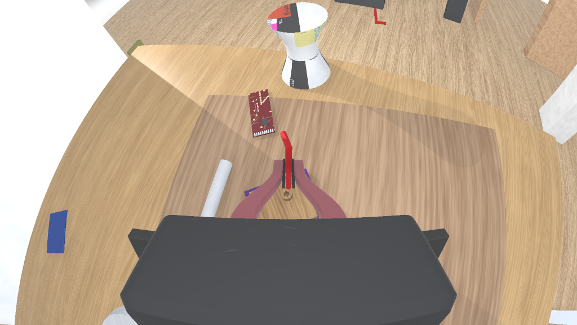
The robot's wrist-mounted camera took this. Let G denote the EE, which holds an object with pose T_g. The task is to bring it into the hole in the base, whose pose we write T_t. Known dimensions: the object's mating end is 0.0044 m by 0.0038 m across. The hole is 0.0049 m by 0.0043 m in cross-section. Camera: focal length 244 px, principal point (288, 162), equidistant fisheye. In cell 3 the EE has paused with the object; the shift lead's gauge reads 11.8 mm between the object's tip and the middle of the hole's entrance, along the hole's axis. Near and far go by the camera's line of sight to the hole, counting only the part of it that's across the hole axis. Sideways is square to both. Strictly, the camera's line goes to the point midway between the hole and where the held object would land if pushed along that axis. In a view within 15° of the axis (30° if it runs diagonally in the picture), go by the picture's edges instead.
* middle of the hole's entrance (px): (286, 193)
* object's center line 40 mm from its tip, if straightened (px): (277, 165)
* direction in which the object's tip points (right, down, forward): [0.00, 0.70, 0.71]

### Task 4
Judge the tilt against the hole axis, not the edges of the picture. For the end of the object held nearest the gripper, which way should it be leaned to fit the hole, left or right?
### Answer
left
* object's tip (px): (288, 187)
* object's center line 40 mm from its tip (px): (288, 146)
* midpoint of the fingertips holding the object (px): (288, 161)
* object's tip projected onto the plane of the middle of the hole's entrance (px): (290, 192)

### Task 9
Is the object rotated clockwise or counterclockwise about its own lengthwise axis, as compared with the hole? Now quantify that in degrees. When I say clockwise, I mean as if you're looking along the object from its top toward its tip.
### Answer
Hard to tell from this view: somewhere between 16.0° clockwise and 28.0° counterclockwise. I'd look again from closer, or from another side.

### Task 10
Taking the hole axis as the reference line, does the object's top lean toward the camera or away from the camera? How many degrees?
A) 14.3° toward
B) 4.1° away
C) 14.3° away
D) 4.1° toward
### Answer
C
